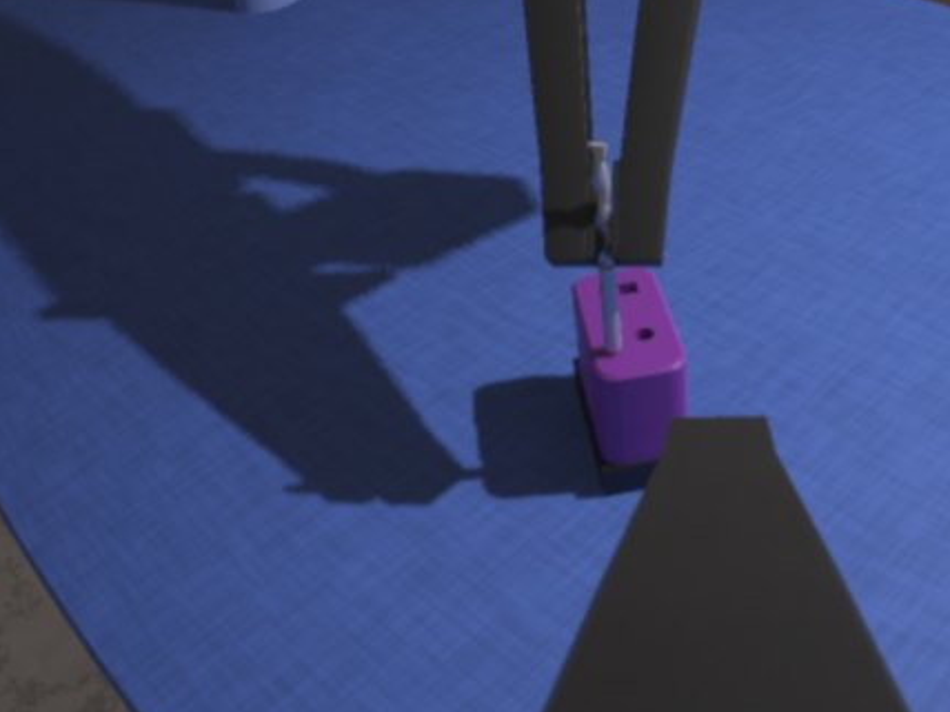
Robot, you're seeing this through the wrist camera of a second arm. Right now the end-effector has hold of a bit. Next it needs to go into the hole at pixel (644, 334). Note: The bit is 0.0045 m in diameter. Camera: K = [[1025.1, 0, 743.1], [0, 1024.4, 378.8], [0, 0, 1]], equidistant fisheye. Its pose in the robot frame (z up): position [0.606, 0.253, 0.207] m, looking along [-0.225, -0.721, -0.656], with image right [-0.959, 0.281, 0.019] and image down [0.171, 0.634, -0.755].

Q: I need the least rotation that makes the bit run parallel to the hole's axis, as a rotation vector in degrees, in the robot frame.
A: [2, 0, 0]

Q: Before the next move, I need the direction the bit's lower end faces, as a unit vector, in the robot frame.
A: [-0.01, -0.04, -1.00]

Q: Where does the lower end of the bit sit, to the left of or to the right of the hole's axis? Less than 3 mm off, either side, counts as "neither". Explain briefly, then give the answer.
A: Lower end at (613, 347), hole at (644, 334)
Gap along the axis ≈ 1.4 mm
Pushed straight in, it lands at (613, 351)
Its miss has a component of 31.8 px to the left
Scale that way ≈ 3.87 px/mm
Offset = 31.8 / 3.87 = 8.2 mm
=> Left

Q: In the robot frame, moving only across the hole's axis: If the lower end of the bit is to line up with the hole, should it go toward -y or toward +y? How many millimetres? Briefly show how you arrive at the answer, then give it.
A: Move to the right ≈ 8.2 mm, along [-0.99, 0.16, 0.00]
Move away from the viewer ≈ 6.5 mm, along [-0.16, -0.99, 0.00]
y: 8.2 × 0.16 + 6.5 × -0.99 = -5.1 mm
=> -y, 5.1 mm

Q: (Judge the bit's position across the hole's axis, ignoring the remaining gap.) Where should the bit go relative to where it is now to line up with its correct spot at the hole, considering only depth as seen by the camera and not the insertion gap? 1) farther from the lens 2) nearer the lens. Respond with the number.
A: 1

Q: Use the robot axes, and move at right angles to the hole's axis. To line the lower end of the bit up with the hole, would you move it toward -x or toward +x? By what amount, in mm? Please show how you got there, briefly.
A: Move to the right ≈ 8.2 mm, along [-0.99, 0.16, 0.00]
Move away from the viewer ≈ 6.5 mm, along [-0.16, -0.99, 0.00]
x: 8.2 × -0.99 + 6.5 × -0.16 = -9.2 mm
=> -x, 9.2 mm
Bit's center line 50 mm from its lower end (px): (600, 181)
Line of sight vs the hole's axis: 52°
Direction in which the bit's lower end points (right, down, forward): [-0.02, 0.73, 0.69]
